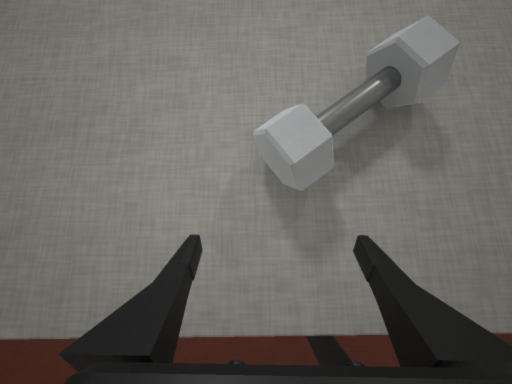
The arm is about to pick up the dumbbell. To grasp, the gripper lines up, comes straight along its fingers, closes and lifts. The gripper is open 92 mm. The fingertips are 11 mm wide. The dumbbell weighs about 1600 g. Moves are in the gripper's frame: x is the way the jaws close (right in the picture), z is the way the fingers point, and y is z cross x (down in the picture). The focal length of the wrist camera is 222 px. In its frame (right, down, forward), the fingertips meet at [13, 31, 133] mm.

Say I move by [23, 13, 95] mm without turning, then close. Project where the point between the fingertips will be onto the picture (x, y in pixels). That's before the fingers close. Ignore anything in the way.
[293, 182]

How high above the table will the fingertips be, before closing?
9 mm

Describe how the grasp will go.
It slips out as the fingers close.

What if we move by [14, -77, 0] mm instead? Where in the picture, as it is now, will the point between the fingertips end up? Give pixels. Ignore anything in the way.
[317, 109]

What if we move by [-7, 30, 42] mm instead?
[264, 231]

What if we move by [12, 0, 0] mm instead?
[297, 243]

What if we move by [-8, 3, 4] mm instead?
[264, 241]

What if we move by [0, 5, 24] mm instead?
[275, 222]

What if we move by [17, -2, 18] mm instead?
[302, 220]

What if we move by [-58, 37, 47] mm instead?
[205, 233]

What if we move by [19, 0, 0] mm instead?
[308, 243]
